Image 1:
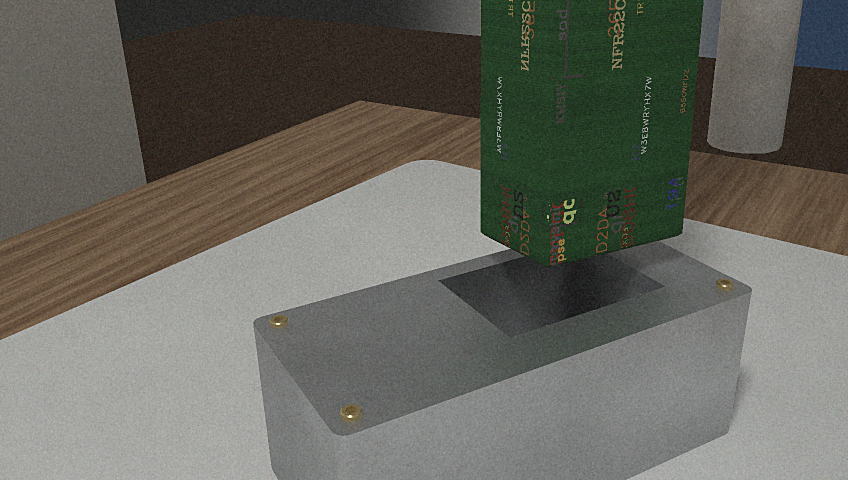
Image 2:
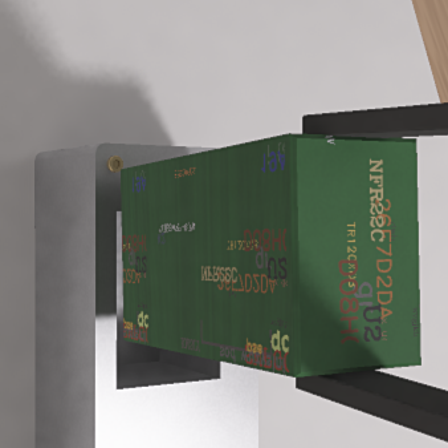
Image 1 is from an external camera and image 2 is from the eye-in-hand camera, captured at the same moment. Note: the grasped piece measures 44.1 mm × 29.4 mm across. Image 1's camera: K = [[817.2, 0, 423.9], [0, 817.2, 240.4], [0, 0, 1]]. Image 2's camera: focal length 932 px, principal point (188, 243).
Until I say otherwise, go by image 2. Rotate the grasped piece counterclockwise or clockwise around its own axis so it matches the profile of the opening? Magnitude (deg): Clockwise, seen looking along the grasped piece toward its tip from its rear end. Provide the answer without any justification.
0 degrees

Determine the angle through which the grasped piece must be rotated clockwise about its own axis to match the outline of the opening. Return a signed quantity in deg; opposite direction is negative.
0

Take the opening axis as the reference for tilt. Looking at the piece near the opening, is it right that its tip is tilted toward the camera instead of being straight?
No

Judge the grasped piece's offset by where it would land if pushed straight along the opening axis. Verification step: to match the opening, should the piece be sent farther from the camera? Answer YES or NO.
YES

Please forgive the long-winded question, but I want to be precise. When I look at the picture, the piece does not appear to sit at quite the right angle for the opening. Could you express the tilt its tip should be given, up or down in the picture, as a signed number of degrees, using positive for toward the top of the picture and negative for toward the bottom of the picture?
+2°
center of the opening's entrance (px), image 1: (550, 283)
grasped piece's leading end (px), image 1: (580, 236)
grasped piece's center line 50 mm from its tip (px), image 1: (589, 43)
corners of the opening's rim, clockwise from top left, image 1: (438, 280), (582, 240), (665, 286), (510, 337)
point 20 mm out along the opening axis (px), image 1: (553, 212)
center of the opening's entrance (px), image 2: (170, 298)
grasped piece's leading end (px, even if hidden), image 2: (171, 253)
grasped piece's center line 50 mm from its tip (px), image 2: (269, 253)
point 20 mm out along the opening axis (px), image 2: (208, 304)
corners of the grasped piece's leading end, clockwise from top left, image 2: (122, 173), (215, 174), (218, 329), (125, 336)
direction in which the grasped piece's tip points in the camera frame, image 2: [-0.44, 0.01, 0.90]
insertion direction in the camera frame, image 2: [-0.51, -0.03, 0.86]
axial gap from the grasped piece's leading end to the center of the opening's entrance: 9 mm
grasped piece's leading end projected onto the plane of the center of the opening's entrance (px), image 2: (156, 252)
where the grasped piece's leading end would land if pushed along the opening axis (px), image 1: (578, 265)

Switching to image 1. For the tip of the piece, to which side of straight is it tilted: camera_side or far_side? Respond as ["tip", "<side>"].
["tip", "camera_side"]

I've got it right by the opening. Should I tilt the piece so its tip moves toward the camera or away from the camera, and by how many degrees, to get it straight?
Tip away from the camera, 5°
